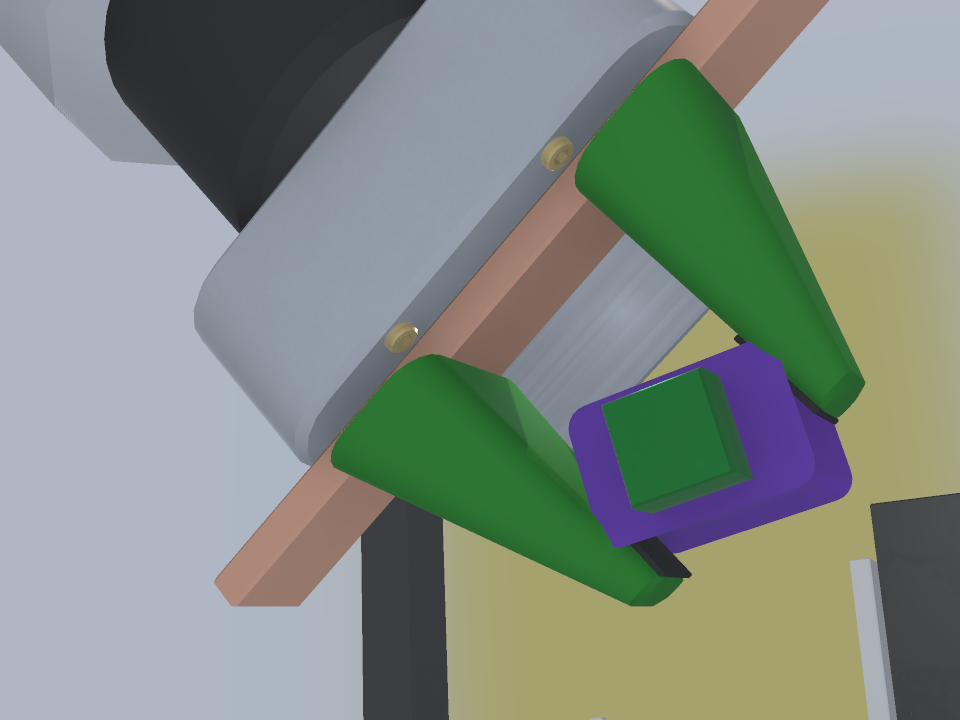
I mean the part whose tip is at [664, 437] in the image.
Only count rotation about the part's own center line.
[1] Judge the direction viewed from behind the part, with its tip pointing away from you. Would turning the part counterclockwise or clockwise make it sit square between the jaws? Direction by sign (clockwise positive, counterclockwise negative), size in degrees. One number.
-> 27
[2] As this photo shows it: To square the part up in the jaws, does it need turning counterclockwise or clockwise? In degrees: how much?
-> counterclockwise, 27°
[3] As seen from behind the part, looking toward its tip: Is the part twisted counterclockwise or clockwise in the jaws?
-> counterclockwise
